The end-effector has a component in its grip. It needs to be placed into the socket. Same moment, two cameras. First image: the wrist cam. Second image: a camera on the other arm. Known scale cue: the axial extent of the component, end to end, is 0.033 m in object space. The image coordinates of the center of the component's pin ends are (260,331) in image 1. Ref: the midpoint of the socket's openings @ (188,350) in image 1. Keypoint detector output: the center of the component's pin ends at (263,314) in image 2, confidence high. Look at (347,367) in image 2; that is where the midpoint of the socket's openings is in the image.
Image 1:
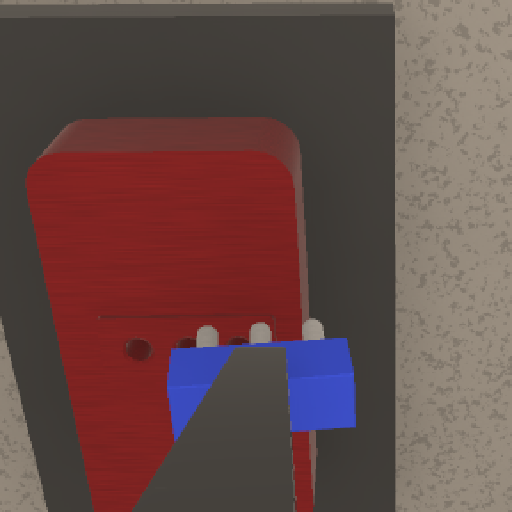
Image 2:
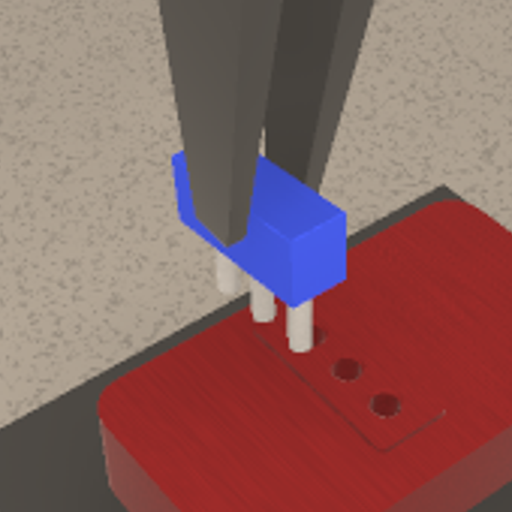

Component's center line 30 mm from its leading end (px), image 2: (256,195)
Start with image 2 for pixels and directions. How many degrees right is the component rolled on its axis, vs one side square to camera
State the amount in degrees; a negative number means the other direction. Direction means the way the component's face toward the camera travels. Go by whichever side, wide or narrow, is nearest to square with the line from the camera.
35.7
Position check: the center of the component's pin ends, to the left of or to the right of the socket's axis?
Left
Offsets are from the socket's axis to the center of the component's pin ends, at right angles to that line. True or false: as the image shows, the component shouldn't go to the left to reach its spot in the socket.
True
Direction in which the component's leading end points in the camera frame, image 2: [0.08, 0.67, 0.74]
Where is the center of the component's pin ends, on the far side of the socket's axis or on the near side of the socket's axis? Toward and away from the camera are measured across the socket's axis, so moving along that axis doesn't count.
Far side
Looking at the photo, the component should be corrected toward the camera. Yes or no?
Yes
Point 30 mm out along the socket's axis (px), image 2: (359,261)
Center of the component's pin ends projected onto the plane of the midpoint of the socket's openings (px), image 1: (262,320)
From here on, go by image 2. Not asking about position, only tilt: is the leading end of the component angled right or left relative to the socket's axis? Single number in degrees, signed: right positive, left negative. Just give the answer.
4.3
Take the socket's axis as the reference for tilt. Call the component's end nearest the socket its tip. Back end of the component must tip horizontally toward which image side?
Right
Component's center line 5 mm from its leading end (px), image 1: (260,341)
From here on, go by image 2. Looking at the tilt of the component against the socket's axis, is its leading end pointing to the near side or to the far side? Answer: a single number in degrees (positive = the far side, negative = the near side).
-4.7
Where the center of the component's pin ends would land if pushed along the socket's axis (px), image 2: (263,332)
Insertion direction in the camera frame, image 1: [-0.03, -0.53, 0.85]
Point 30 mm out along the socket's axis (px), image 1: (167,419)
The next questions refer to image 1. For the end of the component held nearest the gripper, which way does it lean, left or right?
right
